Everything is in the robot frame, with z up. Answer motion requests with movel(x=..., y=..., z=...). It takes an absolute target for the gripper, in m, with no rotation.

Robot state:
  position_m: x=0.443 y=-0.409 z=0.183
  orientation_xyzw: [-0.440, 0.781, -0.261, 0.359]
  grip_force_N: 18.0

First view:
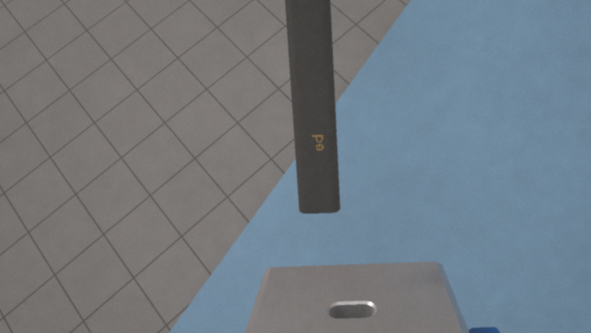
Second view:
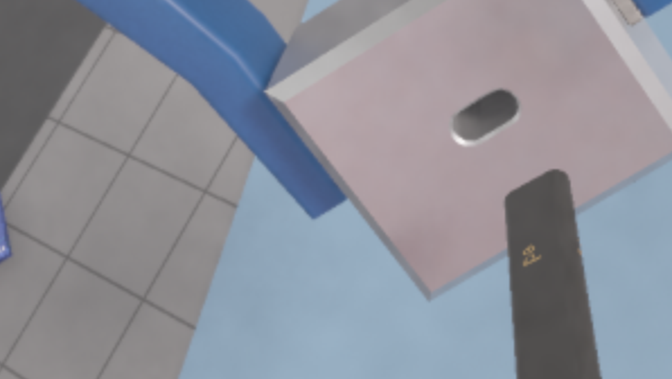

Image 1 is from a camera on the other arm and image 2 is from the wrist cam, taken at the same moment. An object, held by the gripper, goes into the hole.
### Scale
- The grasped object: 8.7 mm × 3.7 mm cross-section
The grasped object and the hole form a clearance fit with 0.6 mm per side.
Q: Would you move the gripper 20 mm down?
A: movel(x=0.443, y=-0.409, z=0.163)
